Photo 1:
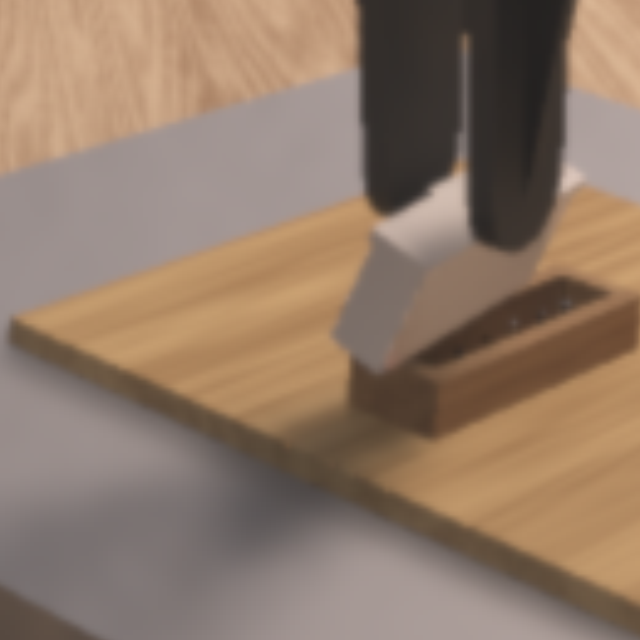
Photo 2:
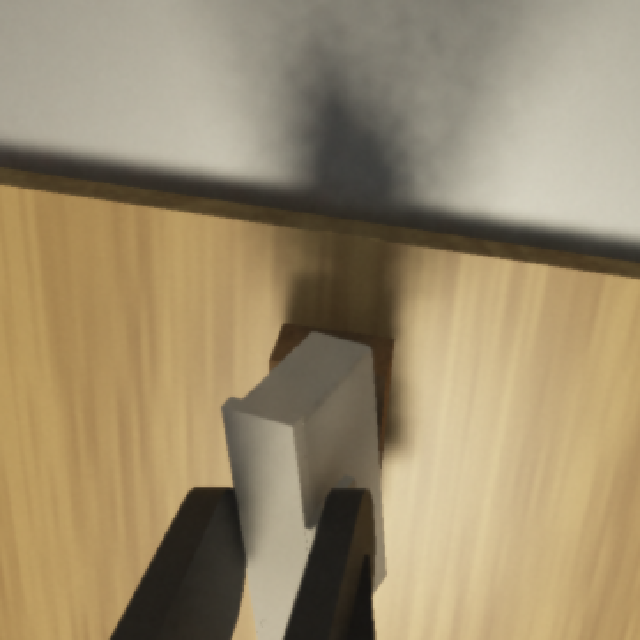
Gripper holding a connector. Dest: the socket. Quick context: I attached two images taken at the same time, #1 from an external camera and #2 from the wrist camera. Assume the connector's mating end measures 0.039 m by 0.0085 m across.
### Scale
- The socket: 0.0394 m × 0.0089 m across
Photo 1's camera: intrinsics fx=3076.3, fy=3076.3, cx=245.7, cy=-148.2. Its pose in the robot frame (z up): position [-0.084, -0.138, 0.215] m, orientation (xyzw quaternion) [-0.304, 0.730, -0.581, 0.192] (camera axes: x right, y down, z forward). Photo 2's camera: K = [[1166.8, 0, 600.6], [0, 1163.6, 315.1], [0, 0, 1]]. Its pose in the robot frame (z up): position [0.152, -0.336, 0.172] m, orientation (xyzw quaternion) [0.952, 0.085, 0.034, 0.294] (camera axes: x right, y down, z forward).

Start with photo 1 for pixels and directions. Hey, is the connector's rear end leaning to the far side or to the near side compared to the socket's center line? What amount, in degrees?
near side, 11 degrees
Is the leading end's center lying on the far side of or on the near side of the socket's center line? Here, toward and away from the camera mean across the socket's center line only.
near side
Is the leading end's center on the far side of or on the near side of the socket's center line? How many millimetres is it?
near side, 5.6 mm
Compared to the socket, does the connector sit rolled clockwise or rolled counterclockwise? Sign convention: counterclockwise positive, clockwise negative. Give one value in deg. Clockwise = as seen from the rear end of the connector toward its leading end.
8
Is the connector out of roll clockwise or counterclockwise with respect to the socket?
counterclockwise
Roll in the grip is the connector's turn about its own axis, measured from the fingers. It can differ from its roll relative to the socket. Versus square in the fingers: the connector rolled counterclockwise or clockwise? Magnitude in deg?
0 degrees
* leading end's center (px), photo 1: [432, 309]
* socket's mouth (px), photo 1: [502, 319]
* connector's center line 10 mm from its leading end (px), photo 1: [460, 250]
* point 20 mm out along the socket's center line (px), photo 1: [516, 178]
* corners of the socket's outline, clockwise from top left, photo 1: [382, 347], [562, 273], [615, 293], [436, 369]
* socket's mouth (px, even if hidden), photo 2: [319, 498]
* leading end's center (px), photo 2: [351, 461]
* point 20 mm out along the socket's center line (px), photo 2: [289, 611]
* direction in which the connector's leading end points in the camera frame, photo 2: [0.33, -0.50, 0.80]
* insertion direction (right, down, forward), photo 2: [-0.01, -0.56, 0.83]
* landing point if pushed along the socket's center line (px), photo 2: [355, 447]
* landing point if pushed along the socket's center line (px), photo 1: [430, 328]
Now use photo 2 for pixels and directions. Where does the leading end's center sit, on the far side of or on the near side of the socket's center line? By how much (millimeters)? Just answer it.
near side, 10.4 mm
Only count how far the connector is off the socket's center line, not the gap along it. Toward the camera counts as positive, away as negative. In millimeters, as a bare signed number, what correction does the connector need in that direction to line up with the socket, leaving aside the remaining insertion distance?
-10.4
